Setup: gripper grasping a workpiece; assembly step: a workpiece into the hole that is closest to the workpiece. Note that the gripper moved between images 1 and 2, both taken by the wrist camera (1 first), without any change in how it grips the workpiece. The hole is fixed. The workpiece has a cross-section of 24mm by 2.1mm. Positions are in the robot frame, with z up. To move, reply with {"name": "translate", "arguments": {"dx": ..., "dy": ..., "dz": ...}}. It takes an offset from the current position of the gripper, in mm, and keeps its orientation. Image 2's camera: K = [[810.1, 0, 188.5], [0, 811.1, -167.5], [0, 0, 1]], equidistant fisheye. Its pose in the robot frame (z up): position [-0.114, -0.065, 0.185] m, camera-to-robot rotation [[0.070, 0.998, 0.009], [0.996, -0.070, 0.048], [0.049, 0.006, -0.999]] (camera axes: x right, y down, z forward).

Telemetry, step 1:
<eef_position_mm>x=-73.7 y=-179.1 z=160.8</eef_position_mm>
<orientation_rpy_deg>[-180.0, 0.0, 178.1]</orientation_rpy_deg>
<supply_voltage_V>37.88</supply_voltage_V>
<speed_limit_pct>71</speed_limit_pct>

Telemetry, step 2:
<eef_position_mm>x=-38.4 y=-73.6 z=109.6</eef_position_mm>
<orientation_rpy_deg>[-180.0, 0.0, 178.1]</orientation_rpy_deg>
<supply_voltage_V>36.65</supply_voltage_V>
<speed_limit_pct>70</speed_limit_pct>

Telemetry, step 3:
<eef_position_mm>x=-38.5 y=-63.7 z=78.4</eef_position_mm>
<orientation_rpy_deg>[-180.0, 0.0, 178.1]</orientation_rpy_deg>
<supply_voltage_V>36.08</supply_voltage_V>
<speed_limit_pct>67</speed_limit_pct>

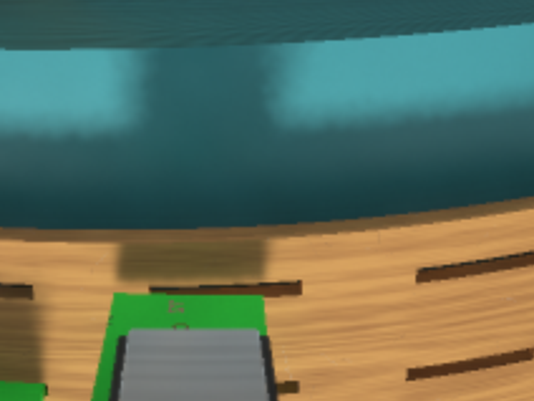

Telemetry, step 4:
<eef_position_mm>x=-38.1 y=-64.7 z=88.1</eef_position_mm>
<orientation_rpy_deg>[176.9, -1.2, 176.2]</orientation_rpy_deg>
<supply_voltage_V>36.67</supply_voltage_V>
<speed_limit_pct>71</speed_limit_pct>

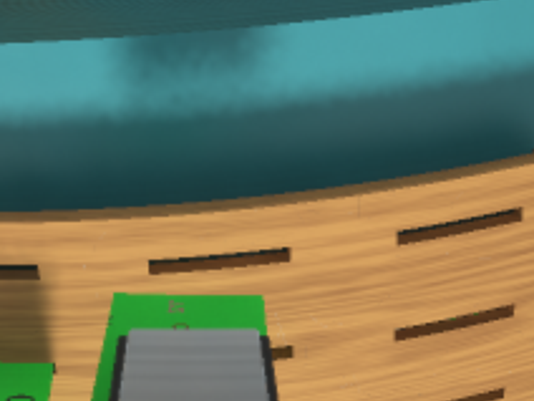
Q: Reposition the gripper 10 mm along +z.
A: {"name": "translate", "arguments": {"dx": 0.0, "dy": 0.0, "dz": 10.0}}
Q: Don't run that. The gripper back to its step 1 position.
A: {"name": "translate", "arguments": {"dx": -35.6, "dy": -114.4, "dz": 72.7}}
